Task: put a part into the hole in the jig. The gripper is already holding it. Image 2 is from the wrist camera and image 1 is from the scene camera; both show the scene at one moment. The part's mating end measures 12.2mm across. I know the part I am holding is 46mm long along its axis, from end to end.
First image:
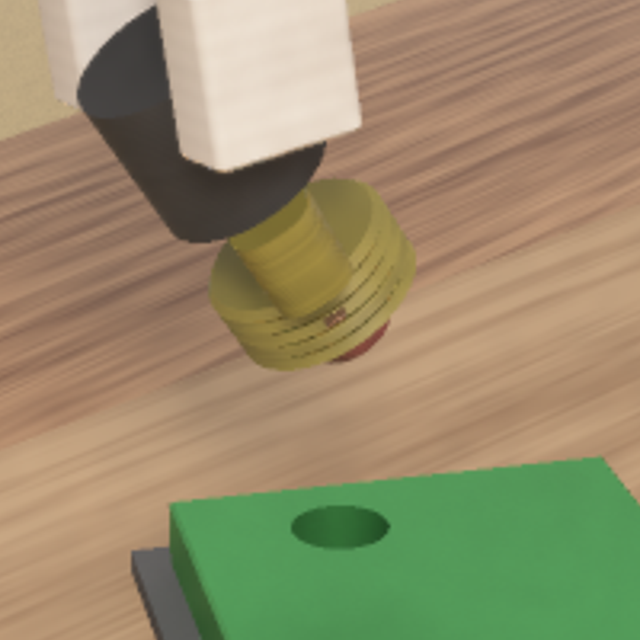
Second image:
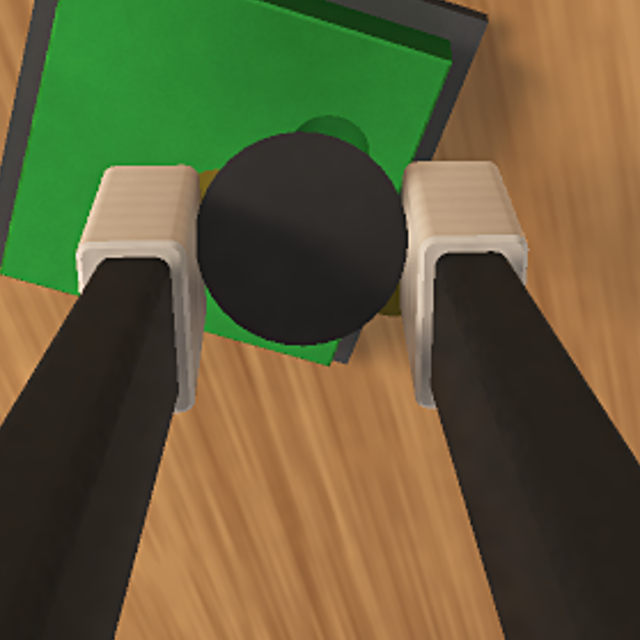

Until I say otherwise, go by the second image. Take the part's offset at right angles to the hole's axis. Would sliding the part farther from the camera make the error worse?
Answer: Yes
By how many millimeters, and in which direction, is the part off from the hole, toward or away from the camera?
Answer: 1 mm away from the camera
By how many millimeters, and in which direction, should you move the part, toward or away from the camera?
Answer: 1 mm toward the camera
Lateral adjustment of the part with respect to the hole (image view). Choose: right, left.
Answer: Right
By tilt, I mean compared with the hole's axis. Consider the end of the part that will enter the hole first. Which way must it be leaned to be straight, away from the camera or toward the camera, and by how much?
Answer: Toward the camera, 32.4°
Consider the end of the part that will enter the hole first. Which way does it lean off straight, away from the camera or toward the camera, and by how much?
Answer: Away from the camera, 32.4°
